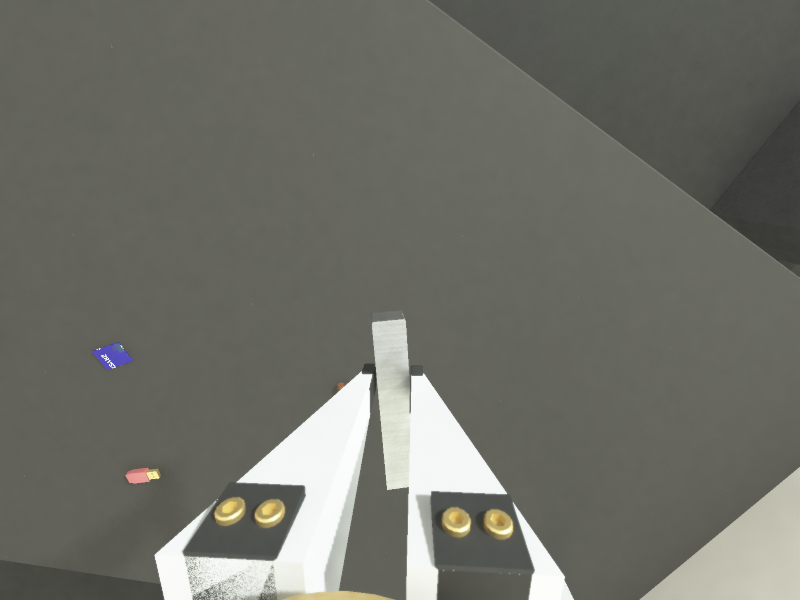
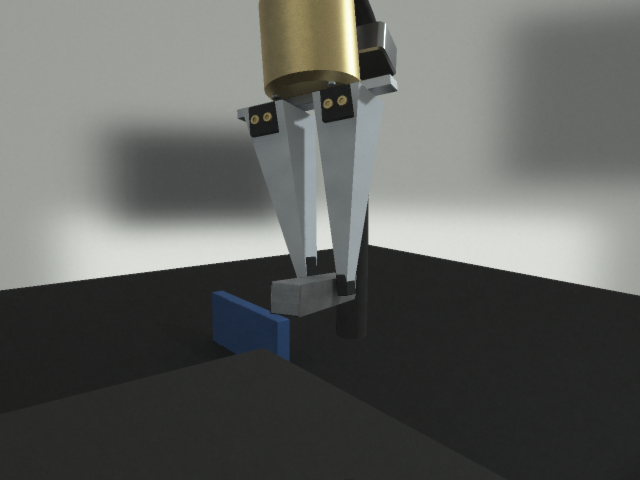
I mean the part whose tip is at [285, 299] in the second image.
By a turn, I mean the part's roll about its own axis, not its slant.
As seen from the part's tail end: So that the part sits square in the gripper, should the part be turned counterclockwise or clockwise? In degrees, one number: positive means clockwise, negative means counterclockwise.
9
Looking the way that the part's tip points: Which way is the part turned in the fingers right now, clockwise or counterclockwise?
counterclockwise
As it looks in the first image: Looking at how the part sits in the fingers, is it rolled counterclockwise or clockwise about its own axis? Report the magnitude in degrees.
9° counterclockwise
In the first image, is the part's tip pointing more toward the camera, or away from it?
away
